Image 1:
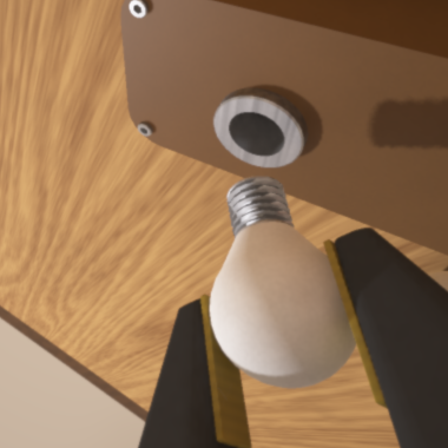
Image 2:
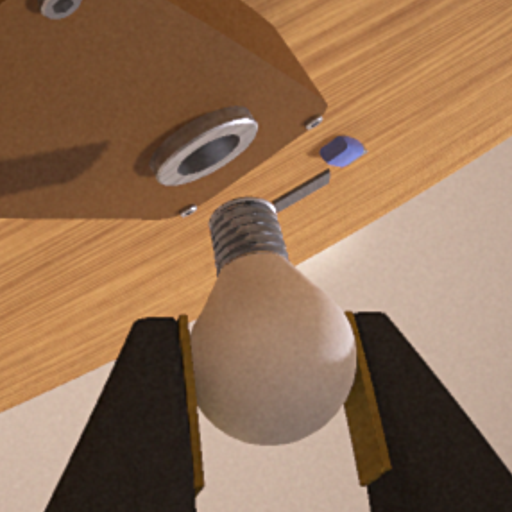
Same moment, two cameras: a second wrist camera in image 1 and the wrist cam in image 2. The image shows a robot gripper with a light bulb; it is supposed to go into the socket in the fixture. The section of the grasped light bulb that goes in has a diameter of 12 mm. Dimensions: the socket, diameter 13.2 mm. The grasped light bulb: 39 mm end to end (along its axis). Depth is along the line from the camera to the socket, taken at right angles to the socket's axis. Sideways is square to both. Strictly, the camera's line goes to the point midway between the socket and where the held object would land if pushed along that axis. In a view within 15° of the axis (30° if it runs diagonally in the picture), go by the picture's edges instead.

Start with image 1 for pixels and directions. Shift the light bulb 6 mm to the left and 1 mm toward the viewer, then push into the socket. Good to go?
Not yet. Tilt the light bulb's rear end 30 deg to the left and 10 deg away from the viewer, pivoting on its leading end. Then make that move, and push it straight in.
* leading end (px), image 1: (254, 192)
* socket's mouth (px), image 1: (255, 134)
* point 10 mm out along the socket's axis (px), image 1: (239, 164)
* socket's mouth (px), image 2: (209, 155)
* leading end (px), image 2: (242, 218)
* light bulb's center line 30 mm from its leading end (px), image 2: (274, 380)
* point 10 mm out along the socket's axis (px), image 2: (235, 201)
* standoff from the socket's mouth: 14 mm
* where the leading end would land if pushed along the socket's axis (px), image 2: (202, 147)
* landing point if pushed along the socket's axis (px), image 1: (277, 147)
